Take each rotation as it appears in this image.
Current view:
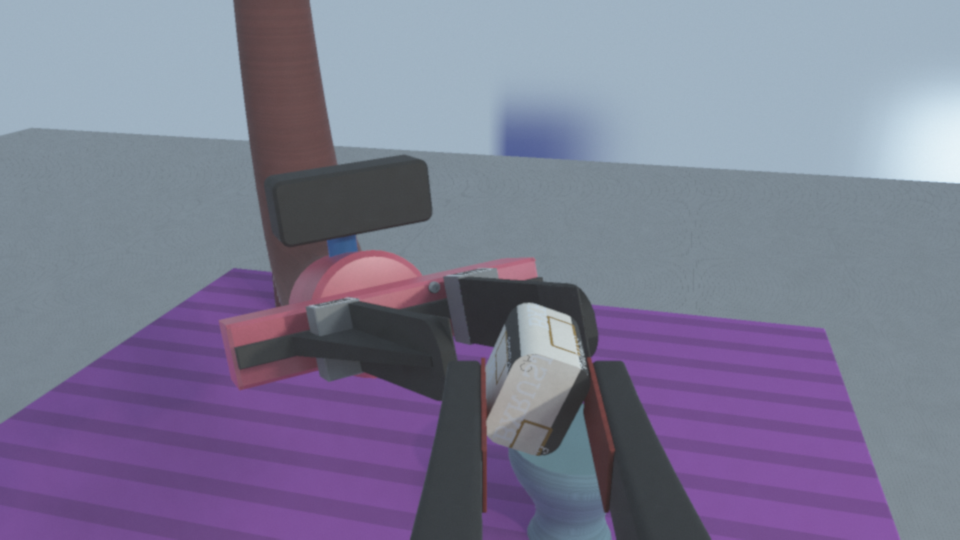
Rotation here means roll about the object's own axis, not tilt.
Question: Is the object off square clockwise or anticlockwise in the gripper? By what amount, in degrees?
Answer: 21° clockwise
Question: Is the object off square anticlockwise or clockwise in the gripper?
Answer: Clockwise
